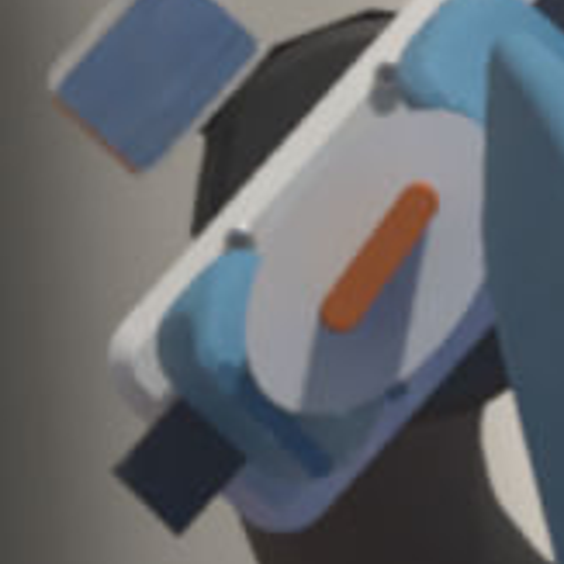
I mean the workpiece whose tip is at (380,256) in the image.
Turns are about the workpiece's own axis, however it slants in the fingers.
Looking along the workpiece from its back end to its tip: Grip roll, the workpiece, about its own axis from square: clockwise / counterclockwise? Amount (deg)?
Clockwise, 6°
